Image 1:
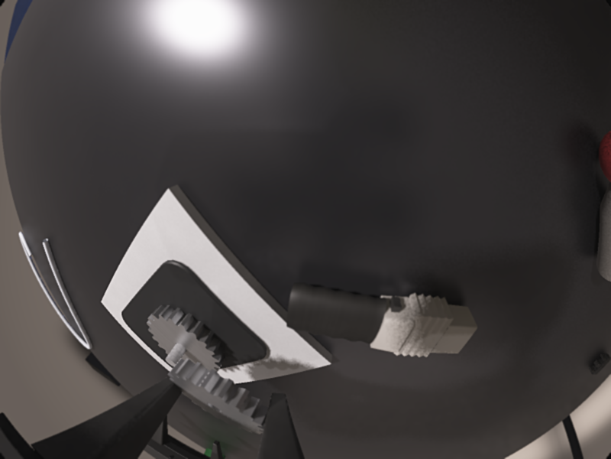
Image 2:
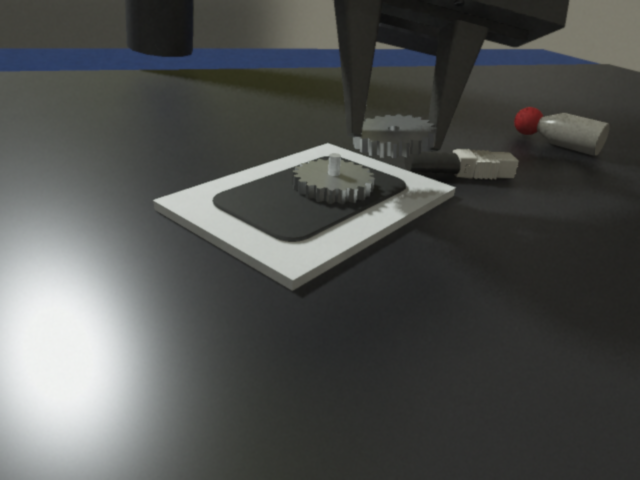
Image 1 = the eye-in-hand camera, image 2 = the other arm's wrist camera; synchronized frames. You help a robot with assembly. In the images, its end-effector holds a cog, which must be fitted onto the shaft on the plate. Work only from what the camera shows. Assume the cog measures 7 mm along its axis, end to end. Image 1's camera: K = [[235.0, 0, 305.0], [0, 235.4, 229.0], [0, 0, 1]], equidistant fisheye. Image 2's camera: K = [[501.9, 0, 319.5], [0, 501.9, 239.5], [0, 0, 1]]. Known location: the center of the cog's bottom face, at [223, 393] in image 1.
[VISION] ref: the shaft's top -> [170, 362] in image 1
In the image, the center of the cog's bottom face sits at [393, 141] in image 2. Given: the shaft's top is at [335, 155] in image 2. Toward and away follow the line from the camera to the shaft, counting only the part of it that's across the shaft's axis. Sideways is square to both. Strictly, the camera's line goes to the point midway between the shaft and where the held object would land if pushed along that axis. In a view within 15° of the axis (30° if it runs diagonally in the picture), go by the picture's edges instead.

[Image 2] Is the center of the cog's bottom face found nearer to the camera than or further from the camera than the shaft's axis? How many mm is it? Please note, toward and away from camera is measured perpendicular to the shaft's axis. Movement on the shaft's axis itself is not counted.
12.2 mm further

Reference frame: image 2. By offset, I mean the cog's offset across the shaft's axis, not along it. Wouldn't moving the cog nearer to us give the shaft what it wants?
Yes

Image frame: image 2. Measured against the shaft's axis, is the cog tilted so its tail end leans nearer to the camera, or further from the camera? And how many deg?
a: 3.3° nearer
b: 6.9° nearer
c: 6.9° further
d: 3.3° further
a

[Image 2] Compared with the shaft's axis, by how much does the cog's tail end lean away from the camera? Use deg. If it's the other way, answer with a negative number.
-3.3

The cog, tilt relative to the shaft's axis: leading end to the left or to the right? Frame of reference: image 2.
Right

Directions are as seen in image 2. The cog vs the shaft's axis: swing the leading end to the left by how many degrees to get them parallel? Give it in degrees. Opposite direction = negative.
6.9

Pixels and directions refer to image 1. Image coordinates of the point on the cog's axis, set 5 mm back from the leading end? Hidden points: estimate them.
[216, 402]

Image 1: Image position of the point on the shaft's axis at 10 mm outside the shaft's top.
[160, 378]

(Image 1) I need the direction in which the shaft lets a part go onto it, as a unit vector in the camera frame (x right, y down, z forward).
[0.18, -0.41, 0.90]

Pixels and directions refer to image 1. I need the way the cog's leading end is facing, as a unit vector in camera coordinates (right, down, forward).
[0.31, -0.41, 0.86]

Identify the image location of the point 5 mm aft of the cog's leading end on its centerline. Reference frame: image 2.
[394, 132]

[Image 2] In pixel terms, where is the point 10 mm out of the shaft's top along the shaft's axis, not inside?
[336, 136]

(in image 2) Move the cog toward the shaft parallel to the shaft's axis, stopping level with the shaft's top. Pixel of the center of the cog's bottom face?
[392, 152]

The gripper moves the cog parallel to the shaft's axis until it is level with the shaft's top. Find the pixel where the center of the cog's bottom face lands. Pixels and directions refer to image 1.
[228, 381]

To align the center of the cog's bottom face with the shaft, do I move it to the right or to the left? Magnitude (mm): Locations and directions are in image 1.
25.6 mm left

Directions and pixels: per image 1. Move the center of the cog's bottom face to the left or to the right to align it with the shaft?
Left
